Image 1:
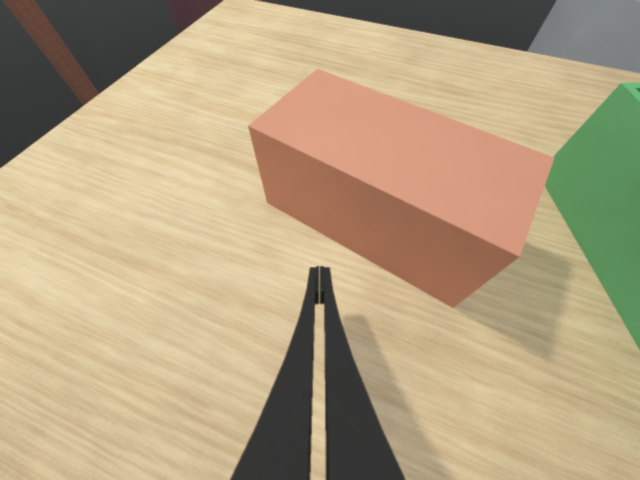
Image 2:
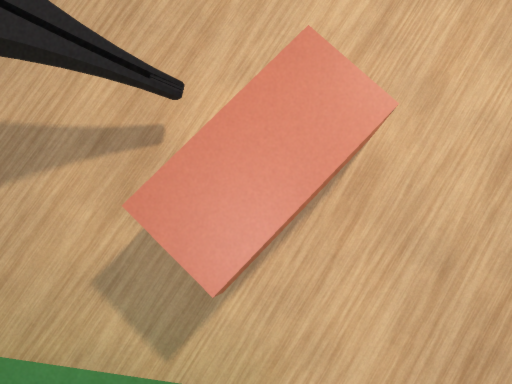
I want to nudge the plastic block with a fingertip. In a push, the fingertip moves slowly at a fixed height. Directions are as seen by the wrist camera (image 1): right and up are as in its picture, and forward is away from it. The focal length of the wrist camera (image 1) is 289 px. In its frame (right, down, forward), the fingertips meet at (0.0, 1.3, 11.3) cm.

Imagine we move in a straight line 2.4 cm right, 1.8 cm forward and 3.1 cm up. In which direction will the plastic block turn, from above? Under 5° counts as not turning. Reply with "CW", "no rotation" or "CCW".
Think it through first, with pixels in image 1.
The push goes from (319, 272) to (372, 200).
In image 1, it goes mostly up.
The center of mass is at (383, 184).
The push's line passes through the center of mass.
Pushing up, through the center of mass, slides it with almost no turn.
Answer: no rotation
